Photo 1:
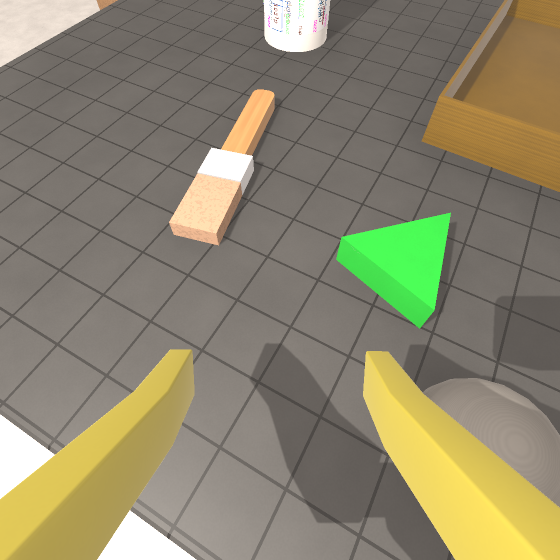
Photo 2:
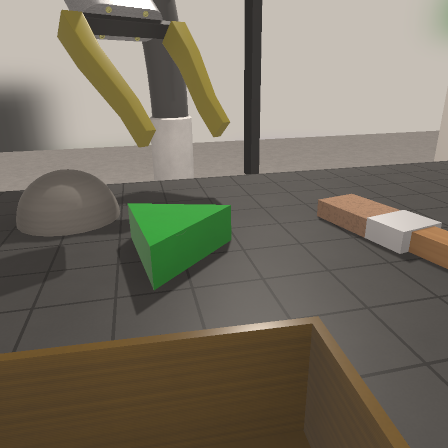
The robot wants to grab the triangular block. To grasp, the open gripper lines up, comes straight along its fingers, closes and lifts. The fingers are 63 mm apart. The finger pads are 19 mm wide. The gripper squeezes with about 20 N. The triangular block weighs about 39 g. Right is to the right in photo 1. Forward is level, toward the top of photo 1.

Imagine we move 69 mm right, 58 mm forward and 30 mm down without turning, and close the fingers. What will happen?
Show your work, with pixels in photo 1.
Open fingertips: (350, 281) and (470, 282)
Their height above the table: 22 mm
Way in: clear.
The fingers overlap it by 10 mm from their tips.
They meet a corner or a slope.
That's too steep for friction to hold.
Answer: It slips out of the fingers as they lift.

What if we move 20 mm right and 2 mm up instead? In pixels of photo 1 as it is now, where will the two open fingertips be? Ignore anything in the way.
(248, 370) and (421, 372)
